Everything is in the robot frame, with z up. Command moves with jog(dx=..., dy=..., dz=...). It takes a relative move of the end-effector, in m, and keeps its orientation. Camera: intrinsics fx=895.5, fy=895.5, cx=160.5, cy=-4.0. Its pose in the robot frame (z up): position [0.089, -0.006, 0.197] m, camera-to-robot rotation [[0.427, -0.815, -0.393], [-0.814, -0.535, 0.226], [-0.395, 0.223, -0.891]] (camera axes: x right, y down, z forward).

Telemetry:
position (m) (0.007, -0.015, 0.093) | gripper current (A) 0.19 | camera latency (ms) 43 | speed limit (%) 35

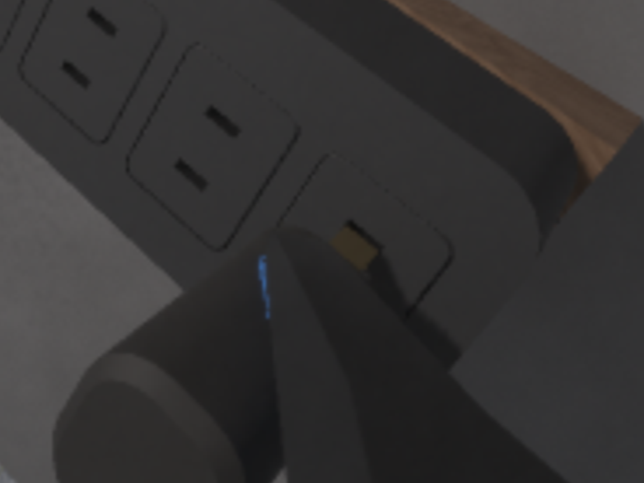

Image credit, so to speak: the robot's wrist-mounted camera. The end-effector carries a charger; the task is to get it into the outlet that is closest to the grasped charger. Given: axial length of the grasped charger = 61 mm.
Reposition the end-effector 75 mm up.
jog(dx=0.000, dy=0.000, dz=0.075)

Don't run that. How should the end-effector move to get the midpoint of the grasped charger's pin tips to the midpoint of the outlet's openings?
jog(dx=0.000, dy=0.000, dz=-0.001)
